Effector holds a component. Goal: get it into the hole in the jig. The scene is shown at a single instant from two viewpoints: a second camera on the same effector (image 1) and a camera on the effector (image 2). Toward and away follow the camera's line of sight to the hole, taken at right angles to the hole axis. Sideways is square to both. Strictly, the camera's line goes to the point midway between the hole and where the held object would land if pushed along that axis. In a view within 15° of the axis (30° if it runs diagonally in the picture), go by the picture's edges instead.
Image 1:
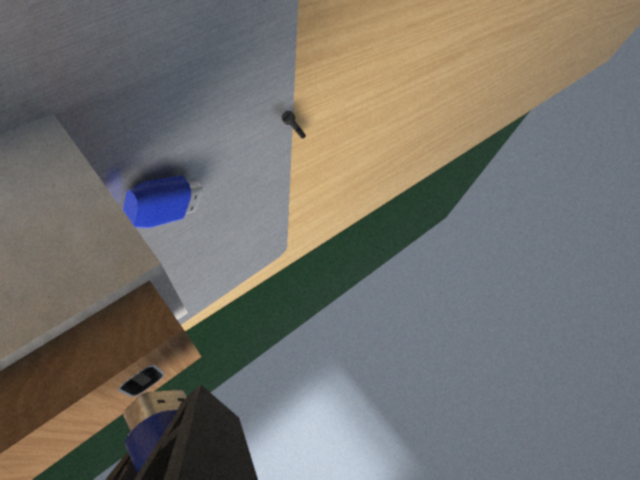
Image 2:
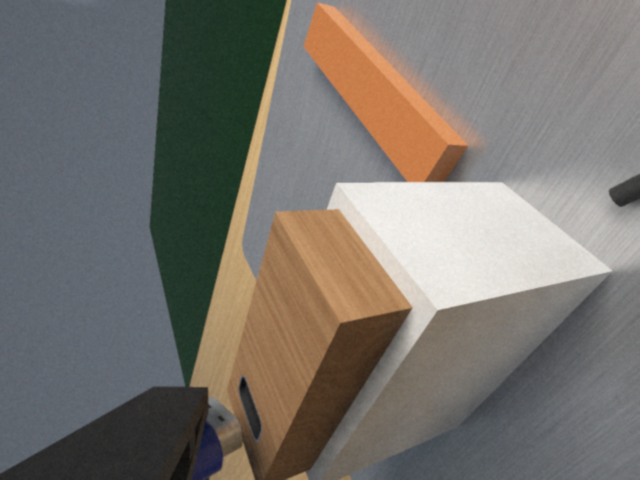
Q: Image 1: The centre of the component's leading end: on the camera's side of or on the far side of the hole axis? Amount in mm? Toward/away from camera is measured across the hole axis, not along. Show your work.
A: Image 1: tip at (154,401), hole at (142,381)
Image 2: tip at (226,420), hole at (249,407)
Let g be the gap along the axis, d the offset away from image 1's camera, and s the offset to the right in image 1
s ≈ -0.1 mm
In image 1 it looks 5.4 mm out along the axis: 0.96 g + 0.29 d = 5.4
In image 2 it looks 1.4 mm across the axis (down is positive): -0.95 d + 0.31 s = 1.4
Solving: g = 6.1 mm, d = -1.5 mm
Final answer: 1.5 mm to the camera's side

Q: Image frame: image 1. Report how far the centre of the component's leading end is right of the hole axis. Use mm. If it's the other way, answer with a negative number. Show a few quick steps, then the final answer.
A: Tip at (154,401), hole at (142,381)
Gap along the axis ≈ 6.1 mm
Pushed straight in, it lands at (141,380)
Its miss has a component of 0.6 px left
Scale that way ≈ 4.84 px/mm
Offset = 0.6 / 4.84 = 0.1 mm
Final answer: -0.1

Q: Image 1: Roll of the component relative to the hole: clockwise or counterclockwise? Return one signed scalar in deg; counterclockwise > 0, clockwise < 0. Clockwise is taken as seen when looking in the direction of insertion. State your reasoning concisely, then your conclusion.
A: Across its tip, its midline runs from (144,413) to (165,390)
Matched to the hole, that would run from (138,412) to (170,391)
So it's rolled about 30° counterclockwise
Final answer: 30

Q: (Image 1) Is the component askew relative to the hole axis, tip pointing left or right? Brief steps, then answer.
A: Tip at (154,401)
10 mm back along its center line: (174,439)
If it were straight, that would be at (178,438)
The difference has a component of 3.8 px left
At about 5.22 px/mm, that's 3.8 / 5.22 = 0.7 mm
Its back end leans asin(0.7 / 10) = 4° that way, so its tip points right
Final answer: right

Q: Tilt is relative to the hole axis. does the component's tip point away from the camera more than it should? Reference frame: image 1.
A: yes
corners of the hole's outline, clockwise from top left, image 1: (117,387), (150,364), (164,376), (135,396)
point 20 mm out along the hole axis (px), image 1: (188,454)
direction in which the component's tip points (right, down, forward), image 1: [-0.61, -0.63, 0.48]
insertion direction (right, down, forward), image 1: [-0.64, -0.71, 0.29]
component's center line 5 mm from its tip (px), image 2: (207,430)
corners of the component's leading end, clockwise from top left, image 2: (211,393), (241,421), (243,451), (213,420)
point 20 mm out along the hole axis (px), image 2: (163,433)
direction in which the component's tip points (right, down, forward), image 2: [0.74, -0.17, 0.65]
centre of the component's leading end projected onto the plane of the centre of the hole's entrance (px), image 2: (251,413)

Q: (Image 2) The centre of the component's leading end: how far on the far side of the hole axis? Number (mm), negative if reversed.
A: -0.6
